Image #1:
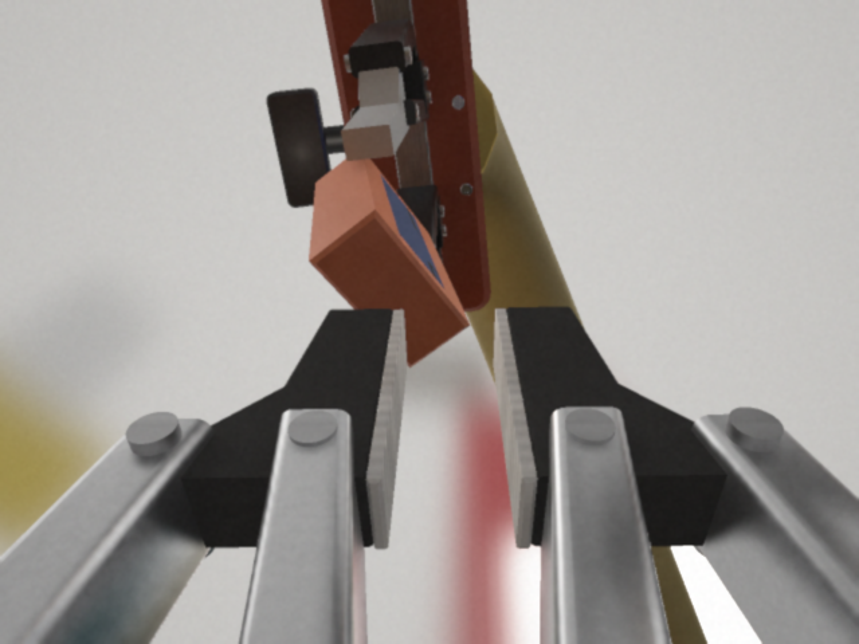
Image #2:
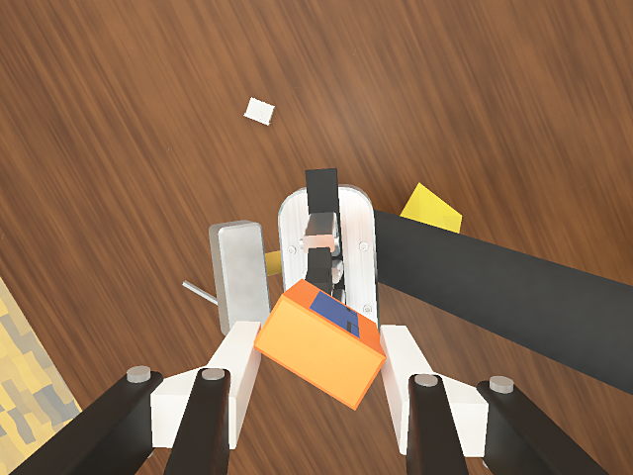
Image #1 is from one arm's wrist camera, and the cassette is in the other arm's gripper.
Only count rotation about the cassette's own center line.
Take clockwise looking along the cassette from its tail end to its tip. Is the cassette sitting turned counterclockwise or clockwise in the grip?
clockwise
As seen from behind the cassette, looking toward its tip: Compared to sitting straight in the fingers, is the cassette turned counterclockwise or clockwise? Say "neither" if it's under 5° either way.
clockwise
